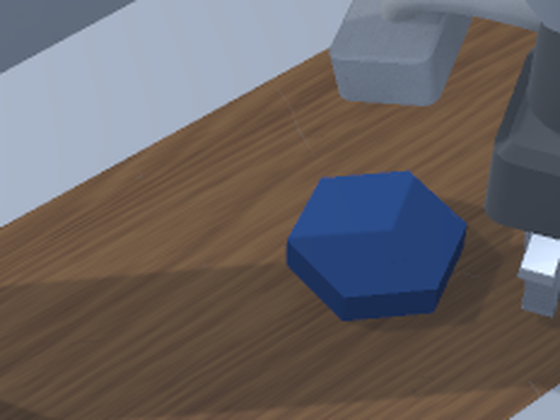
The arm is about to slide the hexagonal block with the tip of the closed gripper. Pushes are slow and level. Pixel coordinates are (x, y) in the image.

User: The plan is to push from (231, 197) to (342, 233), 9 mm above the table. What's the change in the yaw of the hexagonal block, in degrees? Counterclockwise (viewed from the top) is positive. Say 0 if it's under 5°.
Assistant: 0
